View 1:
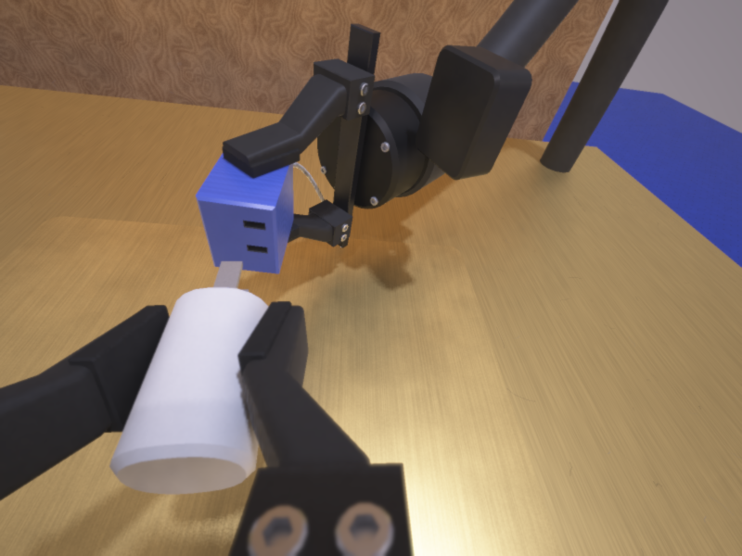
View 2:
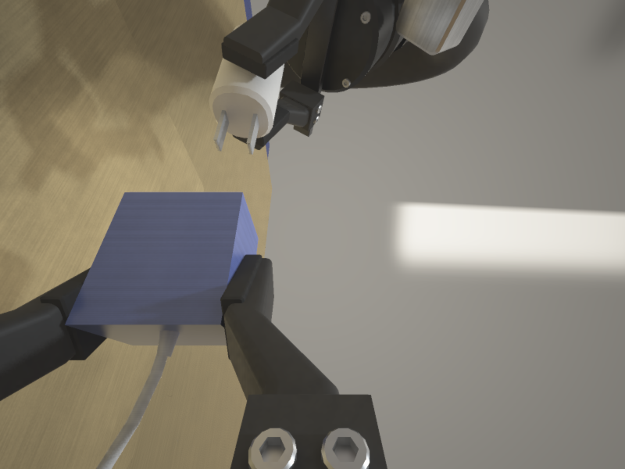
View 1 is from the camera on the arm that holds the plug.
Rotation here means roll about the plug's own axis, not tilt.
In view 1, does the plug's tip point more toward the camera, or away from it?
Away
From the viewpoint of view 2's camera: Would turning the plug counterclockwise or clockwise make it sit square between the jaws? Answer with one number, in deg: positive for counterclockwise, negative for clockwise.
-7
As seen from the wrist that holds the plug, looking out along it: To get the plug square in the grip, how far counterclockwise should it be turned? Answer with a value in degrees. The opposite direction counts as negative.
7
